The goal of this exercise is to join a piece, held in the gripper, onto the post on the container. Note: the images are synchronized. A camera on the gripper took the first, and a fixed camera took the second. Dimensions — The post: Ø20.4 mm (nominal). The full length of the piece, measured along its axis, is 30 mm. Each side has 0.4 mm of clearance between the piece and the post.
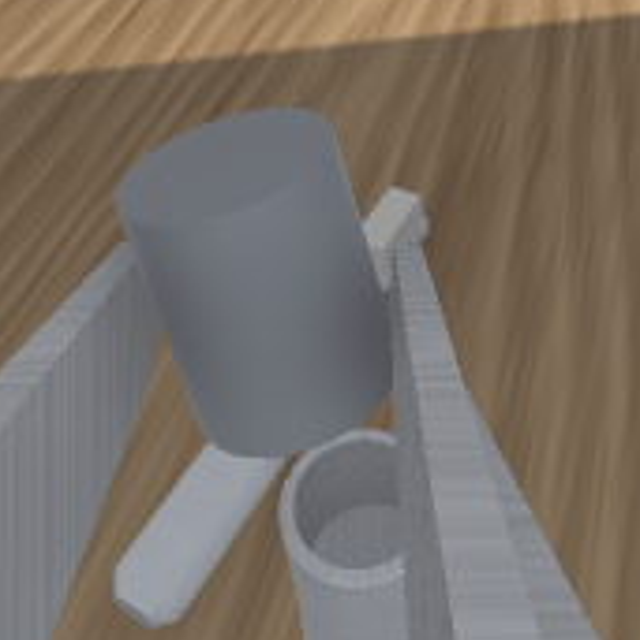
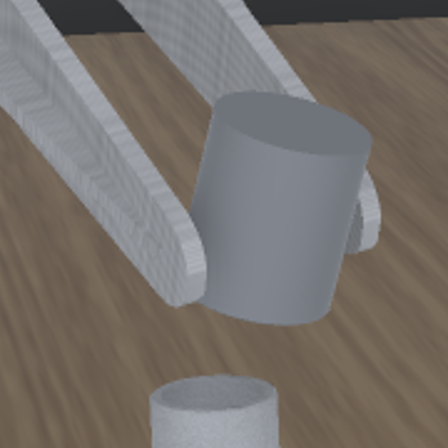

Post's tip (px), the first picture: [359, 500]
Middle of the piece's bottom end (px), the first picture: [298, 379]
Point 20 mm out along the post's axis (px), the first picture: [341, 398]
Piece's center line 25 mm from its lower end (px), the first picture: [237, 199]
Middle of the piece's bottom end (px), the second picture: [253, 291]
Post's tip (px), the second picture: [213, 392]
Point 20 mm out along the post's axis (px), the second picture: [207, 275]
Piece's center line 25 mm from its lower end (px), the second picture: [287, 151]
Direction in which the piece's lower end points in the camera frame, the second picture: [-0.30, 0.89, 0.34]
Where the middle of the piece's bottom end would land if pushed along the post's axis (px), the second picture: [257, 394]
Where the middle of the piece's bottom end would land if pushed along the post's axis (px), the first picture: [317, 467]

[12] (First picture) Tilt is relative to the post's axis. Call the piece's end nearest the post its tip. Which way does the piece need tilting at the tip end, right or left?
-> Left

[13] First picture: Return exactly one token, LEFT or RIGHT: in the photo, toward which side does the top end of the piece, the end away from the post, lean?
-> LEFT

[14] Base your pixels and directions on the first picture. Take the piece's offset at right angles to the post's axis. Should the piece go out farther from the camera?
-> No

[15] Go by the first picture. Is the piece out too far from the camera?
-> Yes

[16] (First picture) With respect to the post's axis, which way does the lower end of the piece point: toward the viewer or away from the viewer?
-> Toward
